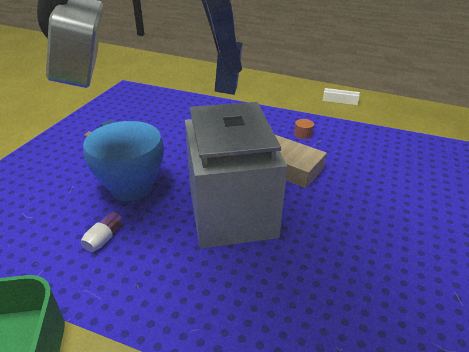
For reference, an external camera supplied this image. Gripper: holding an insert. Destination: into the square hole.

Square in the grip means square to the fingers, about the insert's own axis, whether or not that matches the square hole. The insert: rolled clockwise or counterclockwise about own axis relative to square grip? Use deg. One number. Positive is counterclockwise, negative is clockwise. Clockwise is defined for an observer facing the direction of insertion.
-18

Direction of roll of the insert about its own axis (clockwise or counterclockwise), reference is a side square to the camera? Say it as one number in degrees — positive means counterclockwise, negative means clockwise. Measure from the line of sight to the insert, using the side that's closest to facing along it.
-6

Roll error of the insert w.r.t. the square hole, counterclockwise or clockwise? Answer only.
Clockwise

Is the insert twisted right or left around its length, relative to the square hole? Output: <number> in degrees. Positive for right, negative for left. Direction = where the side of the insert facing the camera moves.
-18

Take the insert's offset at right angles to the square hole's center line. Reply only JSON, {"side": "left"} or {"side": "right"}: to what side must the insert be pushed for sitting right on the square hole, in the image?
{"side": "right"}

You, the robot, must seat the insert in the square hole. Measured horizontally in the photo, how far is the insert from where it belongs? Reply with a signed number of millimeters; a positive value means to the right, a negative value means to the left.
-5.6 mm

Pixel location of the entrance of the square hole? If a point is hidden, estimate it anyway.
[233, 120]

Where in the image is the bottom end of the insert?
[226, 89]

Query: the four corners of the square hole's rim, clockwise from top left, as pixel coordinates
[222, 117], [241, 115], [245, 124], [226, 126]

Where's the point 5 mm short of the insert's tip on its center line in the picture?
[226, 82]

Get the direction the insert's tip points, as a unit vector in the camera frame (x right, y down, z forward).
[-0.11, 0.79, 0.60]

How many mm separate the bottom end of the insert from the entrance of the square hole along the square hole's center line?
24.7 mm

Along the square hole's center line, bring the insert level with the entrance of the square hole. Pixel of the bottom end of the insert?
[226, 121]
